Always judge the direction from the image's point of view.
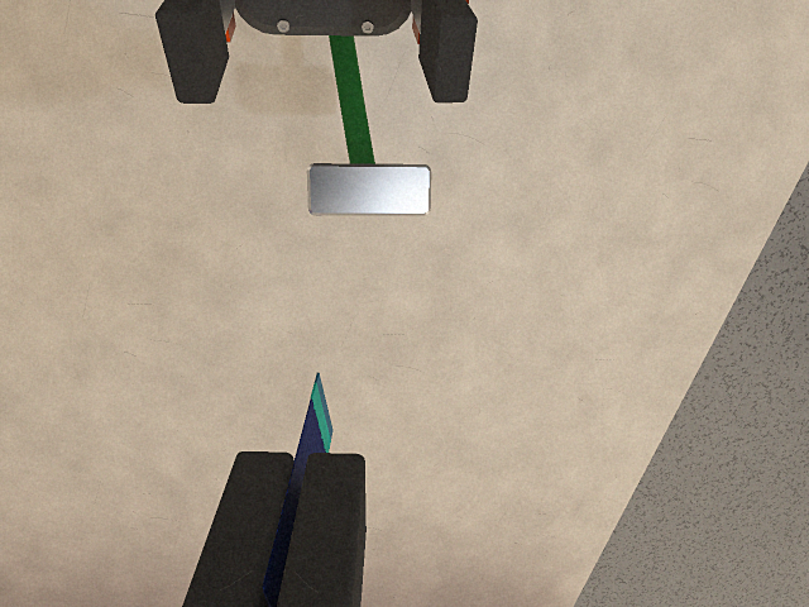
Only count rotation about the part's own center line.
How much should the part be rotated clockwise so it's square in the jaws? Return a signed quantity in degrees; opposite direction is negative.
8
